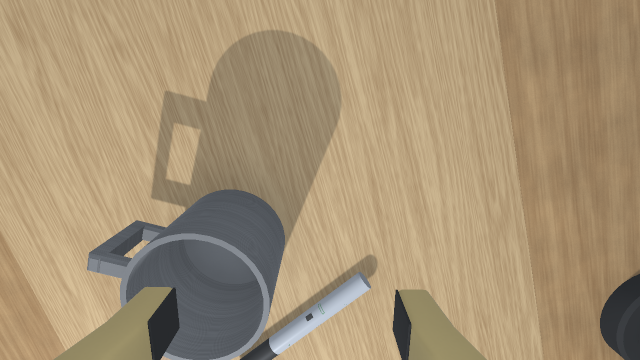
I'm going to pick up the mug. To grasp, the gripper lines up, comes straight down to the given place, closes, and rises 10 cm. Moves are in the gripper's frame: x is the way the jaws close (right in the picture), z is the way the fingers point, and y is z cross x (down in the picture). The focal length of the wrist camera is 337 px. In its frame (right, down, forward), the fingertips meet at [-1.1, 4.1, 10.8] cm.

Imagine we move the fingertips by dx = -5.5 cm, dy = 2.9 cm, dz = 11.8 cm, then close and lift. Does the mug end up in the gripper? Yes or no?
No
